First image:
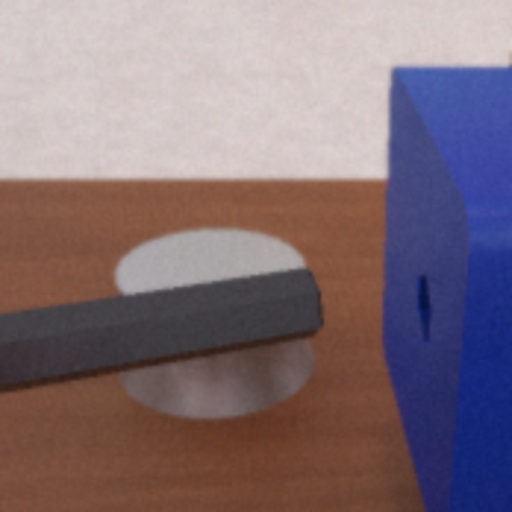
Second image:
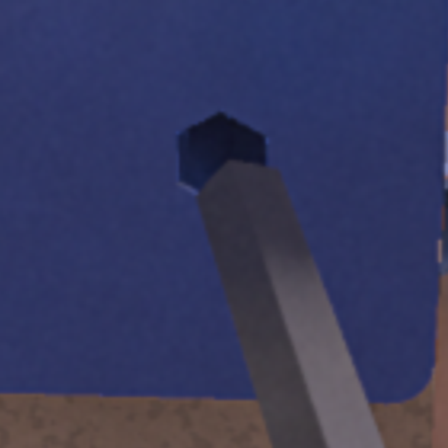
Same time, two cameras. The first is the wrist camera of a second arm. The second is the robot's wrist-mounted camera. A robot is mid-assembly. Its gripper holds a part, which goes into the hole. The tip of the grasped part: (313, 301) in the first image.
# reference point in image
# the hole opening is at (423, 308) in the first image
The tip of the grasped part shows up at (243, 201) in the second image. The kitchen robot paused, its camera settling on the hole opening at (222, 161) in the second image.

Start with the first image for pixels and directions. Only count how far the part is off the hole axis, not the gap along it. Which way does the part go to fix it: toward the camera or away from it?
Away from the camera, 5.0 mm.
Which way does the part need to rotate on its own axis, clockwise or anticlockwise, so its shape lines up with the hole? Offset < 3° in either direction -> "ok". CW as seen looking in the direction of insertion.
Clockwise
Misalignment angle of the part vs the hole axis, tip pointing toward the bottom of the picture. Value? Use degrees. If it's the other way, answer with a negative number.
-7
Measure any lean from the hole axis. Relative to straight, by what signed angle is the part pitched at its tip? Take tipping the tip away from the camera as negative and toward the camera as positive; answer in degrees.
-11°
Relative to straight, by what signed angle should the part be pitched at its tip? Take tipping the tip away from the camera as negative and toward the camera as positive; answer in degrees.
+11°
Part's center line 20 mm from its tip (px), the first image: (169, 326)
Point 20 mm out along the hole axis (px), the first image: (288, 315)
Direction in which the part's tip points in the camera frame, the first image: [0.90, -0.17, 0.39]
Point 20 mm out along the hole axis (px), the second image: (208, 251)
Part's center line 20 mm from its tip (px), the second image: (277, 302)
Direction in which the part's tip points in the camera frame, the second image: [-0.23, -0.65, 0.72]
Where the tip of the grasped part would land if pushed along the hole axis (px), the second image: (252, 128)
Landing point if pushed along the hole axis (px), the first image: (429, 296)
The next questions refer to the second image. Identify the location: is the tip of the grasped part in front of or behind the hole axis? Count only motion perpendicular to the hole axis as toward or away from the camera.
In front
